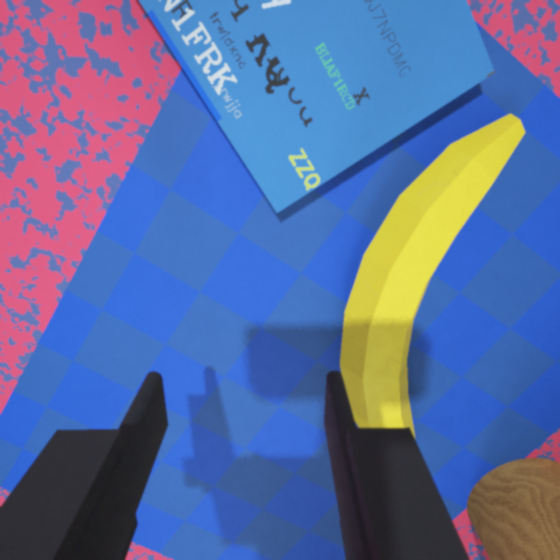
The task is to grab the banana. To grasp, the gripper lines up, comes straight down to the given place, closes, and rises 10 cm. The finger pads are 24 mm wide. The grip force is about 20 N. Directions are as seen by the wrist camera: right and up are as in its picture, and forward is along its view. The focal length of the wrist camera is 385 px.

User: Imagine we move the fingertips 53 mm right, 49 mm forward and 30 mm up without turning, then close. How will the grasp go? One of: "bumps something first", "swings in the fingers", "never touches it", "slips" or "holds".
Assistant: holds

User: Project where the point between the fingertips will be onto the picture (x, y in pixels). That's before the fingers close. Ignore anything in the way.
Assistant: [370, 301]

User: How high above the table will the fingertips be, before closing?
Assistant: 5 mm

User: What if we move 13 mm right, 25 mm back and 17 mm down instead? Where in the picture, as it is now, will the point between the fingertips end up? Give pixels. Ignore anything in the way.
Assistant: [285, 490]
